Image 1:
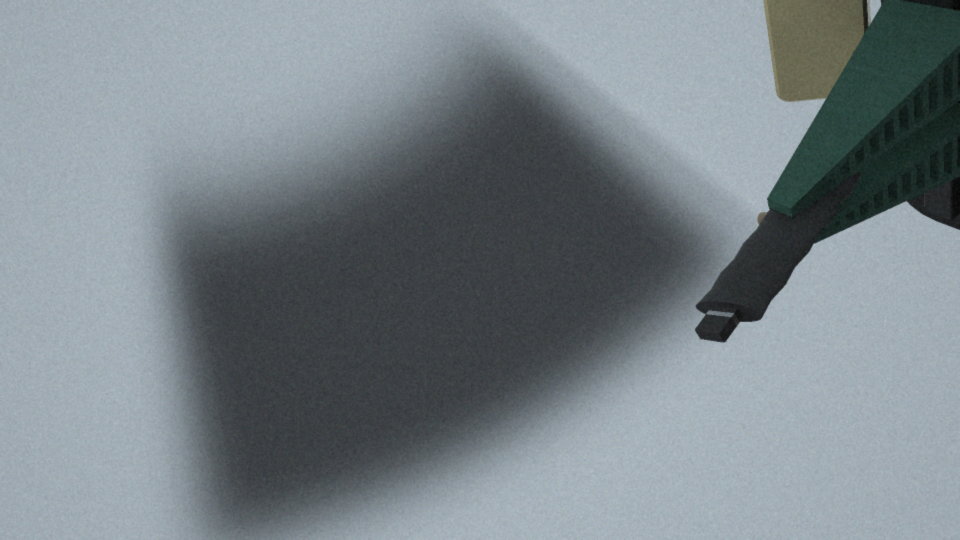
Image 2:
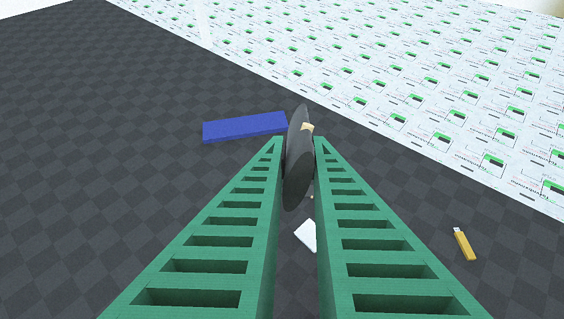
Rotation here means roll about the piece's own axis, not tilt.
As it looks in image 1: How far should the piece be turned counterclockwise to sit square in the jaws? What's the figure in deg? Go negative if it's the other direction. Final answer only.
-18
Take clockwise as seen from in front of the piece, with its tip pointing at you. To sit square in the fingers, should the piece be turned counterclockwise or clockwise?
clockwise
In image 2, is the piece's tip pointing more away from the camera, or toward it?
away
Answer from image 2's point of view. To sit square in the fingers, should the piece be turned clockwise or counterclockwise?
counterclockwise
